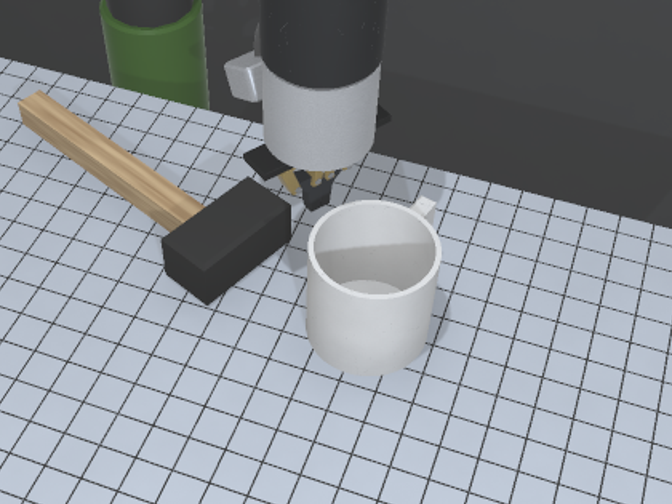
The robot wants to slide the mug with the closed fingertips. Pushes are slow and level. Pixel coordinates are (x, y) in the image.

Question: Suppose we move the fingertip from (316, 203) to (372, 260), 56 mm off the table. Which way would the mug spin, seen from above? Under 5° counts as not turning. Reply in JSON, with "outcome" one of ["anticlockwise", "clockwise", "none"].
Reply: {"outcome": "none"}
